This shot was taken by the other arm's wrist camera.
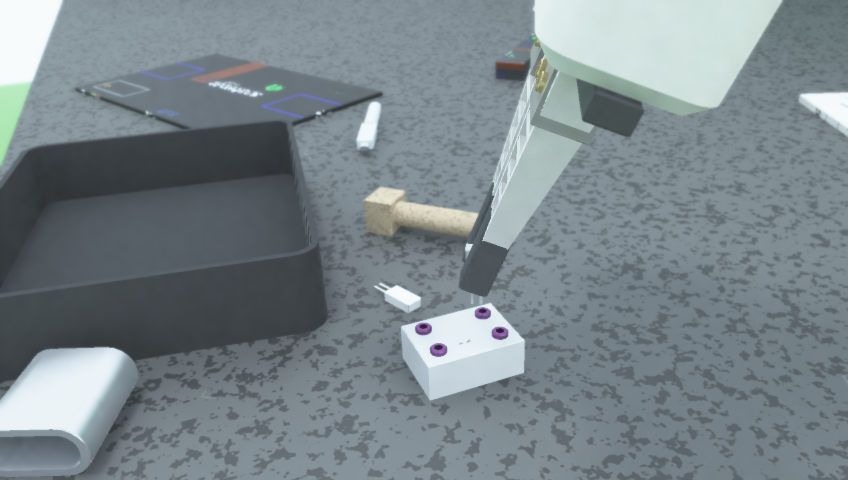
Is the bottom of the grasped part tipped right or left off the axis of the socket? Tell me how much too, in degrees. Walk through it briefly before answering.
Bottom at (476, 303)
10 mm back along its center line: (476, 276)
If it were straight, that would be at (476, 274)
The difference has a component of 0.0 px right
At about 3.43 px/mm, that's 0.0 / 3.43 = 0.0 mm
Its back end leans asin(0.0 / 10) = 0° that way
Answer: 0 degrees
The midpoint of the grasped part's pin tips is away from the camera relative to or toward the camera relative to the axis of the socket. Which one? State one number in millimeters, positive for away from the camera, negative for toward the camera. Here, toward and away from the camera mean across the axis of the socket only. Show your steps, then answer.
Bottom at (476, 303), socket at (464, 342)
Gap along the axis ≈ 10.5 mm
Pushed straight in, it lands at (477, 332)
Its miss has a component of 9.3 px away from the camera
Scale that way ≈ 1.92 px/mm
Offset = 9.3 / 1.92 = 4.8 mm
Answer: 4.8
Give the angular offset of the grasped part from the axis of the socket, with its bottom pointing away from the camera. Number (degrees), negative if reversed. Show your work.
Bottom at (476, 303)
10 mm back along its center line: (476, 276)
If it were straight, that would be at (476, 274)
The difference has a component of 1.7 px toward the camera
At about 1.73 px/mm, that's 1.7 / 1.73 = 1.0 mm
Its back end leans asin(1.0 / 10) = 6° that way, so its bottom points away from the camera
Answer: 6
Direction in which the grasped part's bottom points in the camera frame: [0.04, 0.83, 0.55]
